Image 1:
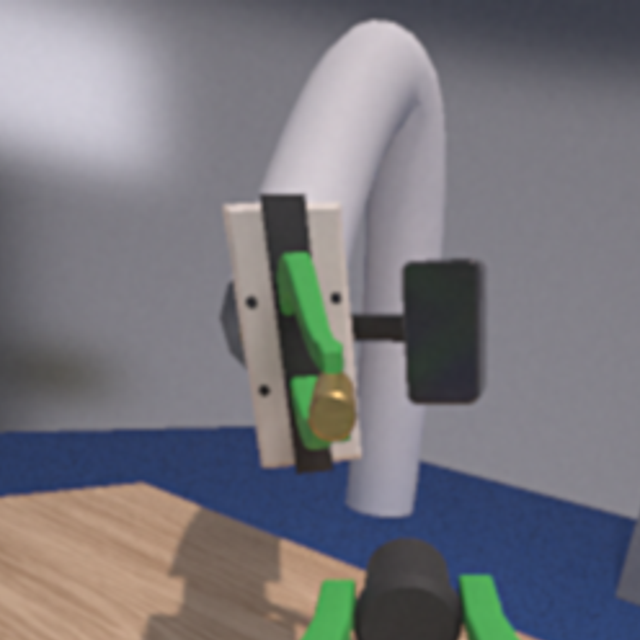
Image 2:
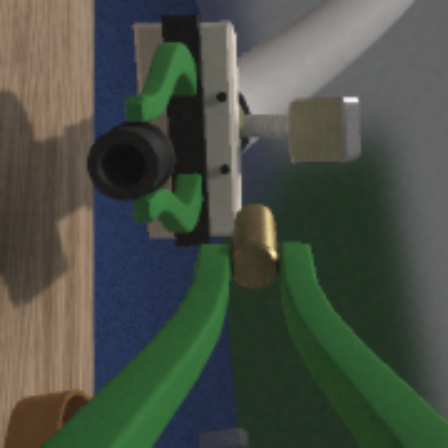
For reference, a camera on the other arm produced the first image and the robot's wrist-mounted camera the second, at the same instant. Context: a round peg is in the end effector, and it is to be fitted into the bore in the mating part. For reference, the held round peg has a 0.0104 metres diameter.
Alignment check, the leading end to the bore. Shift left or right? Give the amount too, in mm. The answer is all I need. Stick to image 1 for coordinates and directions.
right, 20.2 mm

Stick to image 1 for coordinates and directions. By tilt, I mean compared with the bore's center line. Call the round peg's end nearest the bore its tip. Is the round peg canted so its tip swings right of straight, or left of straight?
Right

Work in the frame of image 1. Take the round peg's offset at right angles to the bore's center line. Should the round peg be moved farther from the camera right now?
Yes

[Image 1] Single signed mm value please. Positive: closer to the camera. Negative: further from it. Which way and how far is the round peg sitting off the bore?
31.5
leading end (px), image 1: [332, 417]
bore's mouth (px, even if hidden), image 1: [406, 576]
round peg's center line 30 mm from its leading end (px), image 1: [334, 392]
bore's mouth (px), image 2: [122, 165]
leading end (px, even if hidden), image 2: [254, 222]
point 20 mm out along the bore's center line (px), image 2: [104, 175]
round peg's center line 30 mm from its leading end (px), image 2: [254, 260]
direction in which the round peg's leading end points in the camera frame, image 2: [-0.02, -0.32, 0.95]
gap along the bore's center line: 6.7 mm
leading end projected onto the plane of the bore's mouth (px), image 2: [254, 217]
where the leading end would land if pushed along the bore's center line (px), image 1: [329, 424]

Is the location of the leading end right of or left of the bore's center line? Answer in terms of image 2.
right

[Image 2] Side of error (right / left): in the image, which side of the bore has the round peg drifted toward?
Right
